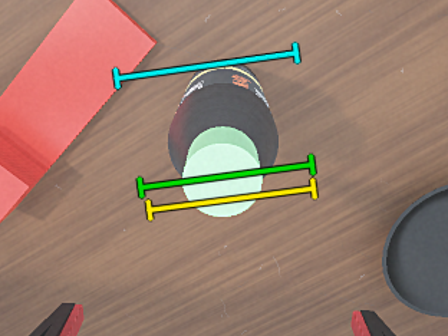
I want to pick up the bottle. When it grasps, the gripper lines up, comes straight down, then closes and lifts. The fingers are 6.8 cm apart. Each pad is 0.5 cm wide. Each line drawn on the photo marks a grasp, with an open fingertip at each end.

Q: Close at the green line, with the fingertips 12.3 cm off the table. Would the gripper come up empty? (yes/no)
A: no
